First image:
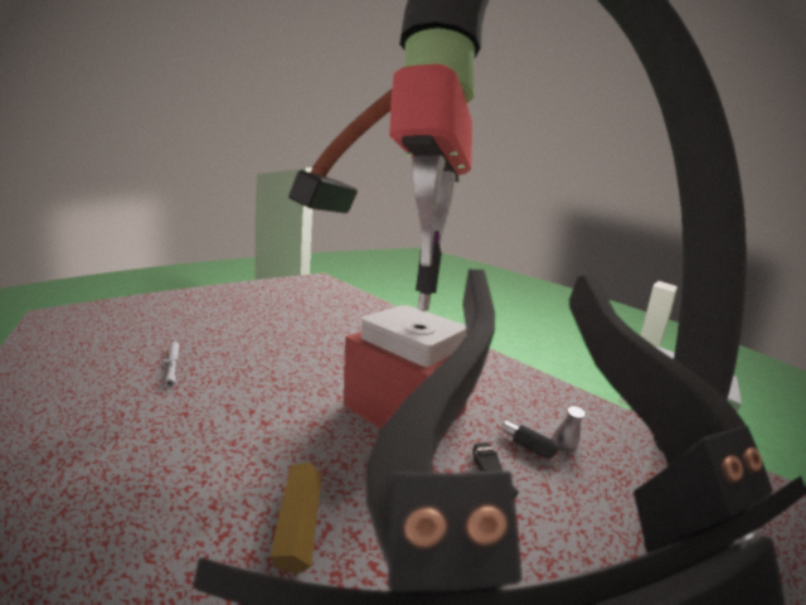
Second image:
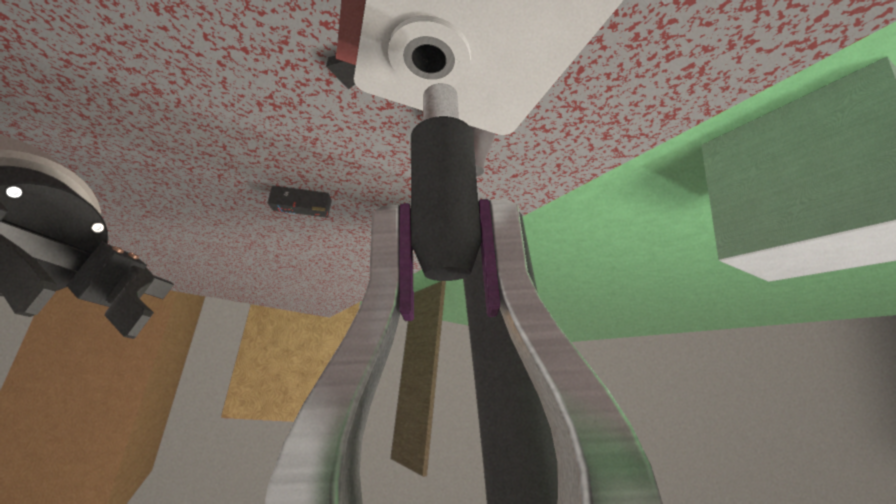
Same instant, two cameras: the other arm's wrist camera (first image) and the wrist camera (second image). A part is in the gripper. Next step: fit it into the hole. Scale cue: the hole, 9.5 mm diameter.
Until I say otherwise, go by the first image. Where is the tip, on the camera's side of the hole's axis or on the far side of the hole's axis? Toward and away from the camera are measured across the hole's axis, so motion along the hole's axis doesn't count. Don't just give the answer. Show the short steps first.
The first image: tip at (423, 310), hole at (420, 326)
The second image: tip at (440, 92), hole at (429, 59)
Let g be the gap along the axis, d the offset away from the first image's camera, and s the offset to the right in the first image
s ≈ 0.7 mm
In the first image it looks 11.8 mm out along the axis: 0.93 g + 0.36 d = 11.8
In the second image it looks 4.0 mm across the axis (right is positive): 0.92 d + 0.4 s = 4.0
Solving: g = 11.1 mm, d = 4.0 mm
Final answer: Far side

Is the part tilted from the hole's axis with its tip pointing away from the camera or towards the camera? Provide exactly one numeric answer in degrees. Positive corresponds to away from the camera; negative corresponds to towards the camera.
-7
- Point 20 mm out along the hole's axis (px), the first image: (423, 300)
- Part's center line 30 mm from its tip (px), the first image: (428, 269)
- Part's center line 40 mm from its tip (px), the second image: (446, 235)
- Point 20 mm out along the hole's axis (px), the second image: (420, 120)
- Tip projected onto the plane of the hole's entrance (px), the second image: (444, 59)
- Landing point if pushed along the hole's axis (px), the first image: (421, 325)

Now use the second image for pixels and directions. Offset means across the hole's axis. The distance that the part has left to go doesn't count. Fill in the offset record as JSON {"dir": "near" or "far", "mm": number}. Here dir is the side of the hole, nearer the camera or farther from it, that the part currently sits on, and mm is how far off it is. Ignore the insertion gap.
{"dir": "near", "mm": 0.8}

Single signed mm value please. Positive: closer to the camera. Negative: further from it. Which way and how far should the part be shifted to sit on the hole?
-0.8
